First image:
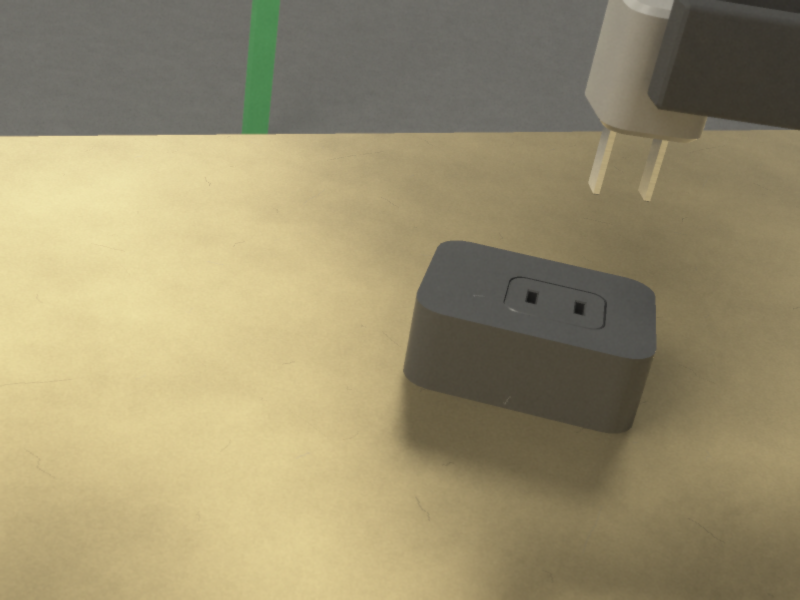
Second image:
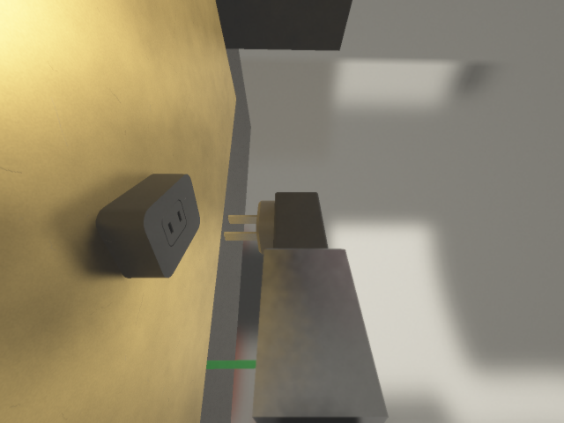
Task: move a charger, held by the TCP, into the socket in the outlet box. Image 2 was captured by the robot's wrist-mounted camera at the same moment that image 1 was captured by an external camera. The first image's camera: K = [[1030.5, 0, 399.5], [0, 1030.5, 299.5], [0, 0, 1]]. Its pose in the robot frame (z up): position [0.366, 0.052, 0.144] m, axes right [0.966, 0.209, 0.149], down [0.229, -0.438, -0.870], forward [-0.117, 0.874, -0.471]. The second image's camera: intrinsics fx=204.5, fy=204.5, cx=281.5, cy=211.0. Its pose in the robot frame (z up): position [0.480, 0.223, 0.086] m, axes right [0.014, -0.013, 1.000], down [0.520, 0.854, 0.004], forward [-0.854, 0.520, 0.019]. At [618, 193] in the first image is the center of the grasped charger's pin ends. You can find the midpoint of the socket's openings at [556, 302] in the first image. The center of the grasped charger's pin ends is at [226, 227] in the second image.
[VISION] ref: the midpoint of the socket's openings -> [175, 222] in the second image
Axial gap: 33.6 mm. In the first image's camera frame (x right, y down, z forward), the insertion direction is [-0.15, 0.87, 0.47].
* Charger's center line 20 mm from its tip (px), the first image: [640, 115]
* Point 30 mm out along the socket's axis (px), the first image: [582, 196]
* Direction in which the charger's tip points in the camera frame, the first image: [-0.16, 0.86, 0.48]
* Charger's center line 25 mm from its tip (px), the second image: [269, 227]
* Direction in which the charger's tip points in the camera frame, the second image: [-1.00, 0.00, 0.00]
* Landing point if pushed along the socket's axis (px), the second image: [168, 227]
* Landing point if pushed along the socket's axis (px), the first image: [586, 312]
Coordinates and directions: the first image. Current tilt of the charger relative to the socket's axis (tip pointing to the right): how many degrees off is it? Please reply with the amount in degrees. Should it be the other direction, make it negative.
-1
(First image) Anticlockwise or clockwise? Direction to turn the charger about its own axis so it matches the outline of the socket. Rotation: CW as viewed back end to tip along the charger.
Clockwise
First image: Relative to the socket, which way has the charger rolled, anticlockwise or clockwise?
Anticlockwise
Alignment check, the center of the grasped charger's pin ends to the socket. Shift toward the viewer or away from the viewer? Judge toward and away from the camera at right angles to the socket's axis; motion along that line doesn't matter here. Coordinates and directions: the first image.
Away
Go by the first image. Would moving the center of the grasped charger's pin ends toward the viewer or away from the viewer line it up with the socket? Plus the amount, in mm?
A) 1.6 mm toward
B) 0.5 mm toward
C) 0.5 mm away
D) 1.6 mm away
D
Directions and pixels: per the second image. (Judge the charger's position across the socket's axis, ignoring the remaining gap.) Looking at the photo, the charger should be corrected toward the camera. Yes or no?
No
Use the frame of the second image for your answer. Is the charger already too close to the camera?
Yes
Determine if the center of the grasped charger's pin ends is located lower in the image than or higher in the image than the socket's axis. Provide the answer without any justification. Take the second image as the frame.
Lower
